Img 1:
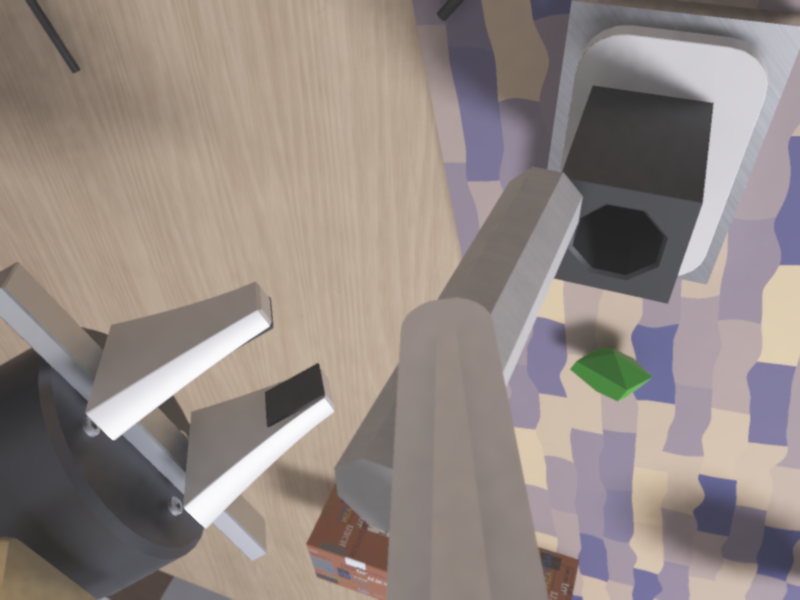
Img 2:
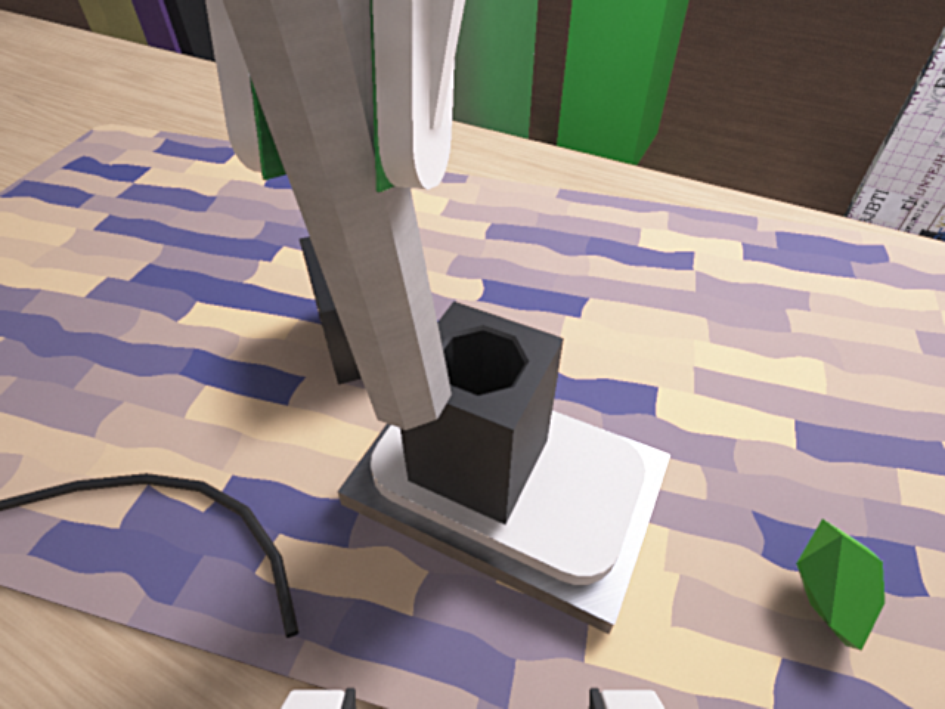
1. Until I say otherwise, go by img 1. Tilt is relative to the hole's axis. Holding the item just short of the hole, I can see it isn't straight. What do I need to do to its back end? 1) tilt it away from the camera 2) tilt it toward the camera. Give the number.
1

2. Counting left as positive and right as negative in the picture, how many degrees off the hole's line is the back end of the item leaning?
4°

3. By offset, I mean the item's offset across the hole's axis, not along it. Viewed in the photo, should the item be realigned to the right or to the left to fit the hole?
Right

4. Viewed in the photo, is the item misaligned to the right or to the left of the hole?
Left

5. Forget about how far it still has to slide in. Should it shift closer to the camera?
No
